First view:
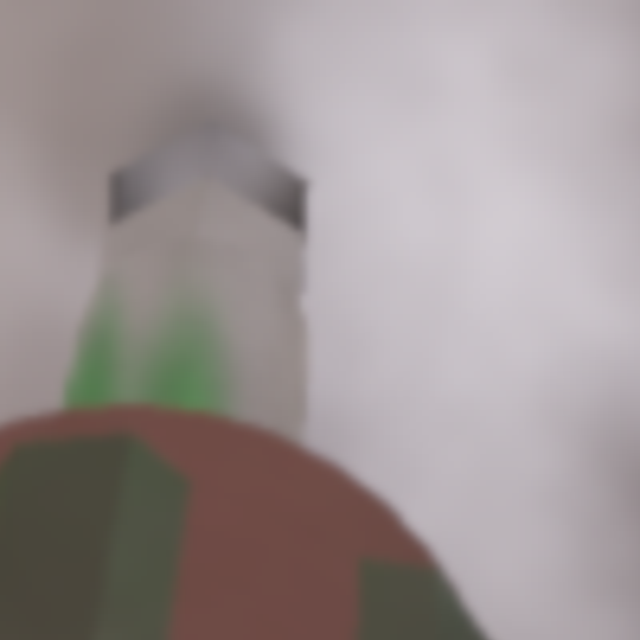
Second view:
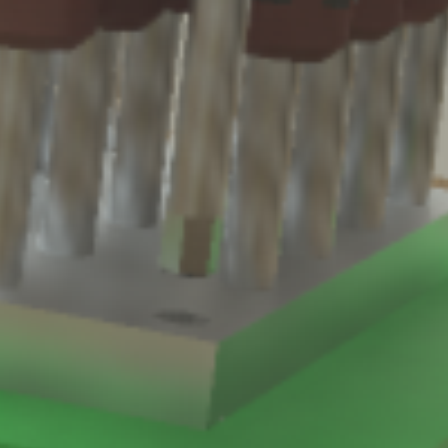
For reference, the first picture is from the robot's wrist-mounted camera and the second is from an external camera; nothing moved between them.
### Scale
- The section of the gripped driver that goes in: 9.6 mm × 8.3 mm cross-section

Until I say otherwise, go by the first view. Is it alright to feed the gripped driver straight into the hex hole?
Yes. It's lined up and straight, so guide it straight in.
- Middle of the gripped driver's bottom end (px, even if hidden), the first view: (203, 282)
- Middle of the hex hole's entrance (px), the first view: (206, 233)
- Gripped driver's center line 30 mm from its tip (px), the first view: (167, 511)
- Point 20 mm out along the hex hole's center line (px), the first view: (185, 370)
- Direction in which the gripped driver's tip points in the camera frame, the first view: [0.13, -0.44, 0.89]
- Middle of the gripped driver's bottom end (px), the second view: (187, 272)
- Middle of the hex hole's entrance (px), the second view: (182, 318)
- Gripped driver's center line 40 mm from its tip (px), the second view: (217, 28)
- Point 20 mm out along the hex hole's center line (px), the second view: (197, 196)
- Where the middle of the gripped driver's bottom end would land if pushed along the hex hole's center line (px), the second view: (181, 317)
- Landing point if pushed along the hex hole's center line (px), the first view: (210, 233)
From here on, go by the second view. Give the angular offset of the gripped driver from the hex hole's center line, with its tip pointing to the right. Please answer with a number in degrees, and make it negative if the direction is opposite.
0
